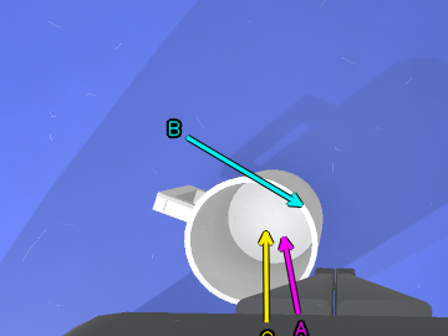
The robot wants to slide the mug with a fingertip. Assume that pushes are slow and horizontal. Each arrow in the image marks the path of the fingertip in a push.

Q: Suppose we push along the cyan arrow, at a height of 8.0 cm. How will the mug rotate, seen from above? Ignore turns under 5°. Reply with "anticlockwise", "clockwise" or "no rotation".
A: clockwise

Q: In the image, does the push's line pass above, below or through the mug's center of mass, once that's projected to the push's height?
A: Above it

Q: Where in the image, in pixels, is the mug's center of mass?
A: [258, 224]

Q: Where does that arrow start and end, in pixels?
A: From [188, 138] to [300, 204]
